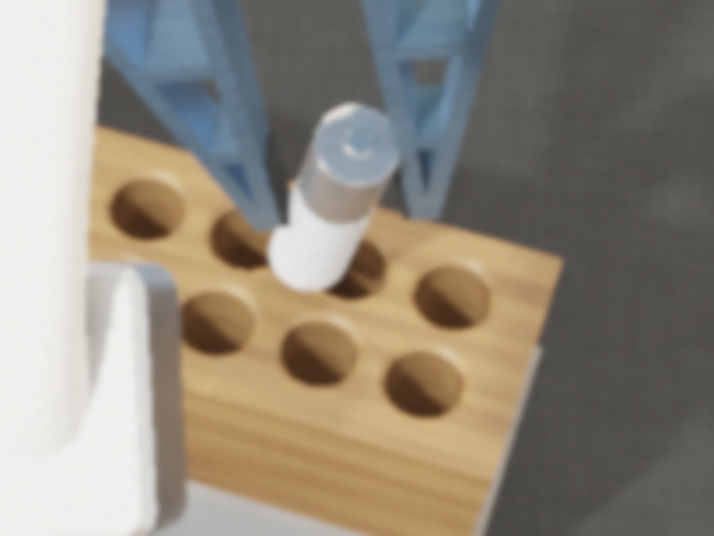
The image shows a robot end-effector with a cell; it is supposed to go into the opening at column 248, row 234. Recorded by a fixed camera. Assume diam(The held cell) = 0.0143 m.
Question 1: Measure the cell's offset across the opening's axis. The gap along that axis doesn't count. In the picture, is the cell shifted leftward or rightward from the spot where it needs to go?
It's shifted rightward.
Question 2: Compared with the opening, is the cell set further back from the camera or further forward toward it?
Further forward
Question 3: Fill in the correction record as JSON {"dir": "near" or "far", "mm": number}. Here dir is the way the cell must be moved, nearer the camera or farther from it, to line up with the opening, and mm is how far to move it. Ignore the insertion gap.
{"dir": "far", "mm": 9}
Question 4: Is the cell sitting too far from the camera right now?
No
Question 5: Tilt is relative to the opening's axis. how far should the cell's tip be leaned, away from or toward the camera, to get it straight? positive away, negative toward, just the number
-12°
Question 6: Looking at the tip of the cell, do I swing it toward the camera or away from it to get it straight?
Toward
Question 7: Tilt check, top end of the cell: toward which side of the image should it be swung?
Left
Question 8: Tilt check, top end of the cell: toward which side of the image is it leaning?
Right
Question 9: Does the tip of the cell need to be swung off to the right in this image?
Yes.
